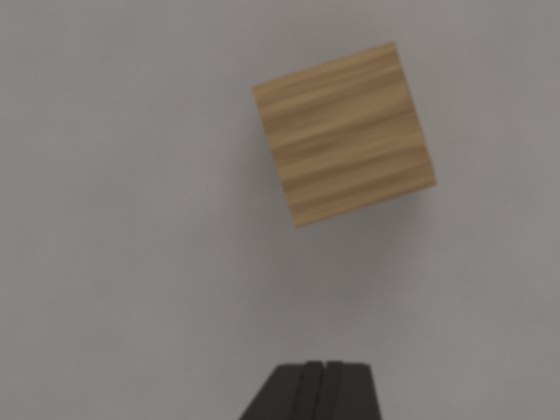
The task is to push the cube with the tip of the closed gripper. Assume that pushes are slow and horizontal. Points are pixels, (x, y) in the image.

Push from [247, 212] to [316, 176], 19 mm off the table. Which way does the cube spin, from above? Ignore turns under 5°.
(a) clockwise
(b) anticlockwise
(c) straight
b
